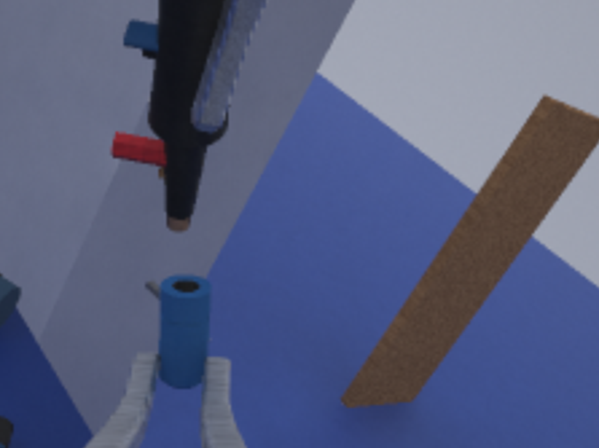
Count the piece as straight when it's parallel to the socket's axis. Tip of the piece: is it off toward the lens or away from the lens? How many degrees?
Away from the lens, 27°
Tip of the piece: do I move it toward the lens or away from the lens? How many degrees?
Toward the lens, 27°
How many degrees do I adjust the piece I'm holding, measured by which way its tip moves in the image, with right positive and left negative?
3°
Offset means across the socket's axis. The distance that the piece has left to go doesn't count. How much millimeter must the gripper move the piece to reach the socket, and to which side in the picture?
2 mm to the right
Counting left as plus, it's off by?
2 mm
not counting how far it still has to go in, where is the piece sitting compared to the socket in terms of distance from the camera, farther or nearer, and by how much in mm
farther, 9 mm
